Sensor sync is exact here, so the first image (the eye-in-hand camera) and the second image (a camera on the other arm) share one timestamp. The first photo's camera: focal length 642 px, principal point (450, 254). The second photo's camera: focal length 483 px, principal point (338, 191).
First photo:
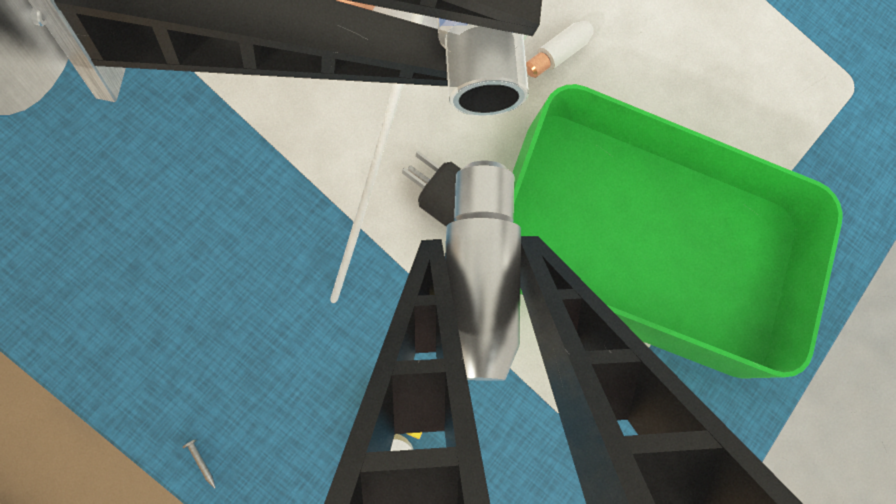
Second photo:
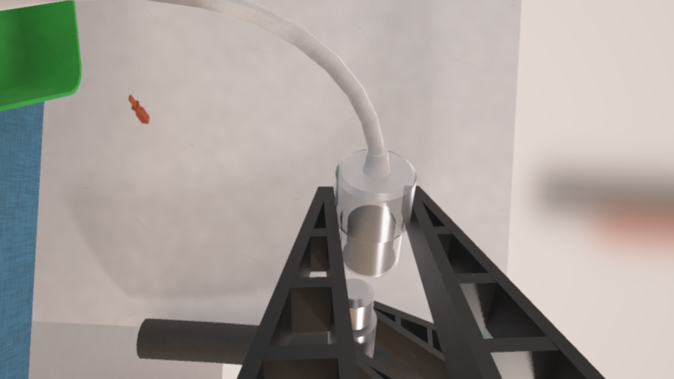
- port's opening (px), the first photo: (488, 99)
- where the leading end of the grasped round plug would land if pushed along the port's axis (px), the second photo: (356, 257)
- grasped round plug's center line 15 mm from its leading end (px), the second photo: (352, 319)
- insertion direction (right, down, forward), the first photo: [-0.06, -0.97, 0.23]
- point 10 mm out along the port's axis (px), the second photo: (366, 276)
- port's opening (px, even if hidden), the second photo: (368, 254)
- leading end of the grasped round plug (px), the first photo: (485, 168)
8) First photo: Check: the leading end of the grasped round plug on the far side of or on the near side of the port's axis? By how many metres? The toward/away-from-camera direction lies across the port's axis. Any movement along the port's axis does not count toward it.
far side, 0.0033 m
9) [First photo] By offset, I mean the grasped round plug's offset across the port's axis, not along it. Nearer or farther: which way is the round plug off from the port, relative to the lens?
Farther
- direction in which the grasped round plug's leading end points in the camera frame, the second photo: [0.02, -0.81, -0.58]
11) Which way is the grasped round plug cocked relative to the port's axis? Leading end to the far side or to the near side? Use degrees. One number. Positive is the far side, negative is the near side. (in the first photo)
1
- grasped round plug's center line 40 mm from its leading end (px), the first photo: (480, 350)
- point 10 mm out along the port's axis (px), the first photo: (492, 141)
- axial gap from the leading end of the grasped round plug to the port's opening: 0.0149 m
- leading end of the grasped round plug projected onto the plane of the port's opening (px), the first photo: (480, 106)
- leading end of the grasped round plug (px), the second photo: (354, 288)
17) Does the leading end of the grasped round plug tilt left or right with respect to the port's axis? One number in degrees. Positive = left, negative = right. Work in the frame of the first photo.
-5
